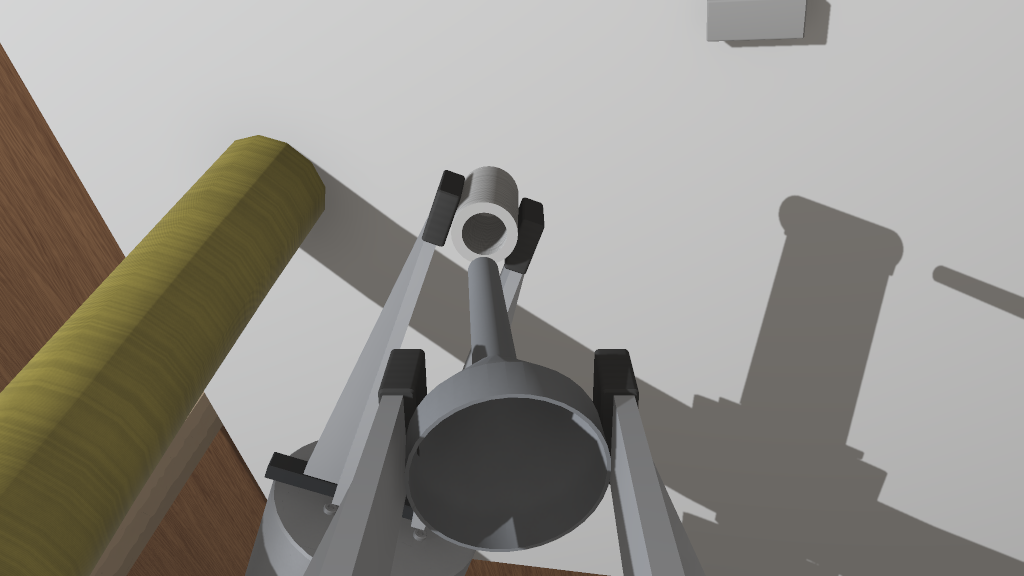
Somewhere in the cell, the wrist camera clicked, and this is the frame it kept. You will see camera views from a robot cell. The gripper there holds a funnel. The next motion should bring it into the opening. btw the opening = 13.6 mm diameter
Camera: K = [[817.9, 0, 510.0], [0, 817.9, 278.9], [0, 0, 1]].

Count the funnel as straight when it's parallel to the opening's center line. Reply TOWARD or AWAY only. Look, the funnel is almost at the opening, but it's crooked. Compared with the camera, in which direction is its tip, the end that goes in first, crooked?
TOWARD
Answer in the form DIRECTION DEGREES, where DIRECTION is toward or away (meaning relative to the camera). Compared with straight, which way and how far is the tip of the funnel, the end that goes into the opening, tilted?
toward 4
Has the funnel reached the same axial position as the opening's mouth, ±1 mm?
no
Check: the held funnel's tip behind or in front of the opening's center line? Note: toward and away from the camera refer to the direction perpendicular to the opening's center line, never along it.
behind
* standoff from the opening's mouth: 0.0222 m
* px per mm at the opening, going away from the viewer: 3.1
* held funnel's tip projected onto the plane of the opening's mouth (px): (486, 240)
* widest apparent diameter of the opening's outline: 45 px
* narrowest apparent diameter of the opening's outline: 42 px
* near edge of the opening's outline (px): (486, 212)
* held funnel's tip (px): (483, 270)
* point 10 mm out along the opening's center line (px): (482, 246)
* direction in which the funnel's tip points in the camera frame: [-0.09, -0.48, 0.87]
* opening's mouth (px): (484, 234)
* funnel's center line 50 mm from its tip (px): (496, 376)
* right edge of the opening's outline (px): (506, 236)
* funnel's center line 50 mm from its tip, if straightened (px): (473, 360)
